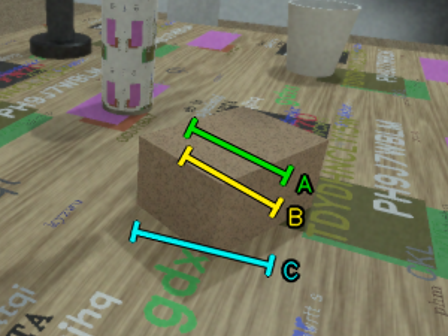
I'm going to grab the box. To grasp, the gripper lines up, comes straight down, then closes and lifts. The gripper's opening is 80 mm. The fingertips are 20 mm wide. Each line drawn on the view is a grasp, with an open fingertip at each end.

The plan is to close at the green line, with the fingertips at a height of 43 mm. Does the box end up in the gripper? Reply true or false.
true
